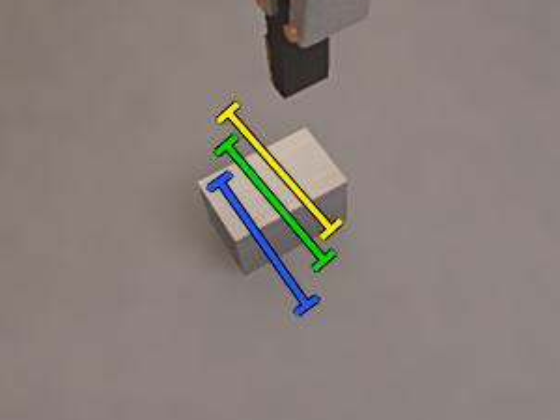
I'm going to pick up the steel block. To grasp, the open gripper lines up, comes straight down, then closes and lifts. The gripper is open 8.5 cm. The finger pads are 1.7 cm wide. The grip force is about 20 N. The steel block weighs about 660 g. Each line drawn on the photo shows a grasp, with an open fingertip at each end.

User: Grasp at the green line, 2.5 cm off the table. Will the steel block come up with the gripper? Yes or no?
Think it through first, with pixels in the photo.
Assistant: Open fingertips: (226, 145) and (324, 260)
Way in: clear.
The fingers overlap it by 1.1 cm from their tips.
Width at the pads: 3.9 cm
Once gripped, the pads press on it head-on.
Weight: about 660 g
Center of mass: (275, 201), 0.3 cm horizontally from the middle of where it's gripped
The pads can hold that.
Answer: Yes
